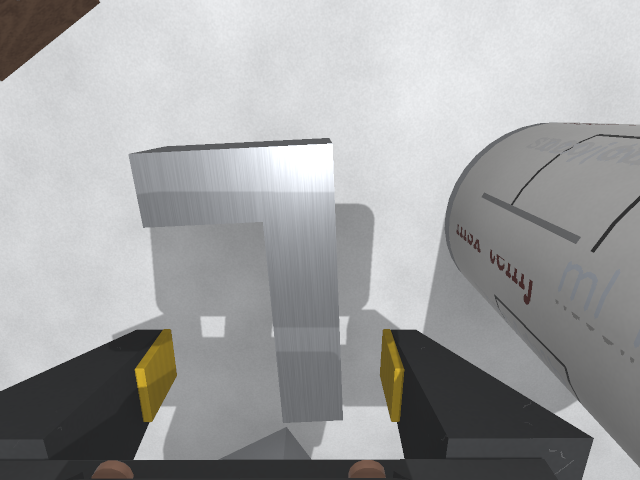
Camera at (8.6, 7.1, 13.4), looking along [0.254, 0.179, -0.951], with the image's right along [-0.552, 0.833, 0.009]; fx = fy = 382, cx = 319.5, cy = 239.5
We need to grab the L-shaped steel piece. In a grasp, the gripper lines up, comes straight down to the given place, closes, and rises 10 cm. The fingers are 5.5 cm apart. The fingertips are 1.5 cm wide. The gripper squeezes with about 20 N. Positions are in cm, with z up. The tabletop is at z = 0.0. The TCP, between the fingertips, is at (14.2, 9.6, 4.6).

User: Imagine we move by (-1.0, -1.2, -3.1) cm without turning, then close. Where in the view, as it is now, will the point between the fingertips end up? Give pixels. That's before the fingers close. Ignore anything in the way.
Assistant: (271, 259)

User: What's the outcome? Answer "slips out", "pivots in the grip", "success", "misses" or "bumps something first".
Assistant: success

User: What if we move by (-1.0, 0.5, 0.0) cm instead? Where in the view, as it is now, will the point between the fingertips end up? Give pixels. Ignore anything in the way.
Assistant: (313, 331)

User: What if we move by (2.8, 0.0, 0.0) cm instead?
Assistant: (226, 422)
